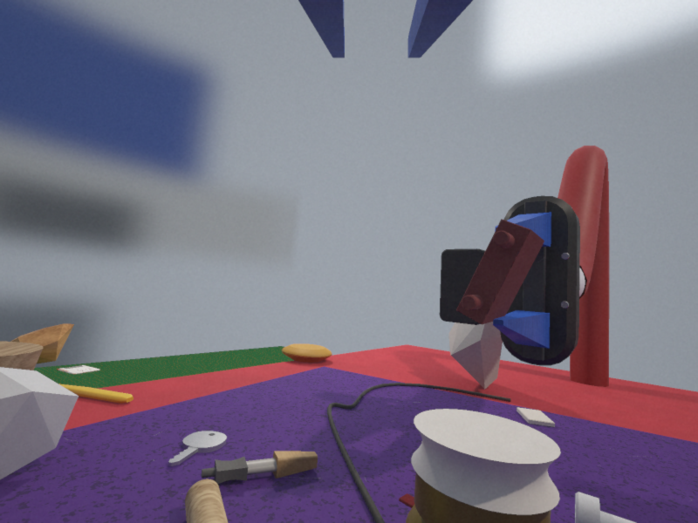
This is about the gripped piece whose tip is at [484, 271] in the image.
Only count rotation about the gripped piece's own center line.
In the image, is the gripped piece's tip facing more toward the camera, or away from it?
Toward
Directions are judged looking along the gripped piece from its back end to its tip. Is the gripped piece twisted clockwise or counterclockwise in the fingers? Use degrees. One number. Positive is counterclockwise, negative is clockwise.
24
